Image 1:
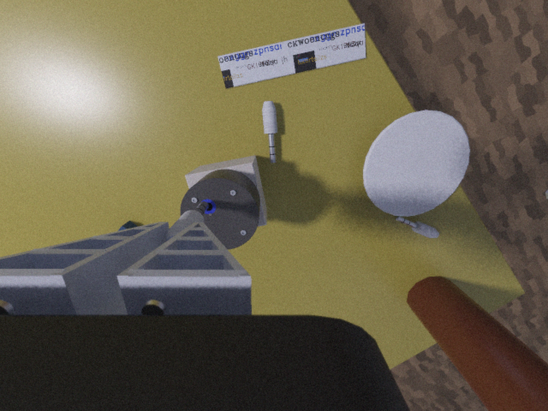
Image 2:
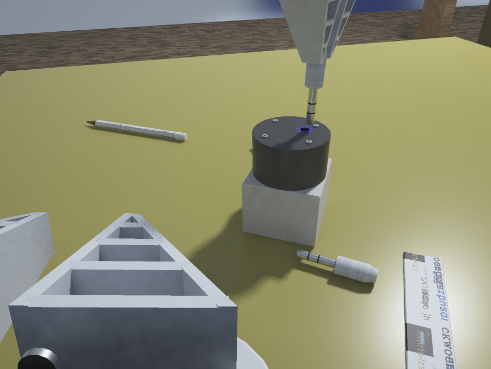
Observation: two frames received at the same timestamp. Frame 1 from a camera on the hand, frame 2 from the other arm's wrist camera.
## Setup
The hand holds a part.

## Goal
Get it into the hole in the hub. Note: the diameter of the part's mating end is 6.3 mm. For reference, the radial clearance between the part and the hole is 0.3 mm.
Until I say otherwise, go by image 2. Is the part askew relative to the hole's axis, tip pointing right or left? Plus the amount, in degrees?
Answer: Left, 1 deg
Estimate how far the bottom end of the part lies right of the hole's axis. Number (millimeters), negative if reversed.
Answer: +3.3
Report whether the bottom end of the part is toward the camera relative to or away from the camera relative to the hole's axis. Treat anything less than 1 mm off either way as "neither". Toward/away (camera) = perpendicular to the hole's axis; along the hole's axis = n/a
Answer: neither
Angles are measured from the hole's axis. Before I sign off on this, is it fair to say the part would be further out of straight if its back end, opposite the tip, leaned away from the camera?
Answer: No
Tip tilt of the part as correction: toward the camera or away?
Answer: As correction, the tip should be tilted 3° toward the camera.
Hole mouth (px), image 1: (208, 206)
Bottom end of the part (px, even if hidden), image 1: (204, 205)
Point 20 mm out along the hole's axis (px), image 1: (200, 217)
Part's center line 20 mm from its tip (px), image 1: (197, 214)
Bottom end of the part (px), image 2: (309, 123)
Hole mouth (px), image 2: (304, 129)
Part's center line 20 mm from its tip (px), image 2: (312, 98)
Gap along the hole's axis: 5.4 mm
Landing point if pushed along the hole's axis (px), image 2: (309, 129)
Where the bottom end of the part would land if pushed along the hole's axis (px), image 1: (206, 202)
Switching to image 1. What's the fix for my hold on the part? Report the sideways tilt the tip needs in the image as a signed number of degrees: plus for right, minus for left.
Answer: 2°
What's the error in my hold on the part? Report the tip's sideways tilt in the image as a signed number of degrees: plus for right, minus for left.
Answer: -2°
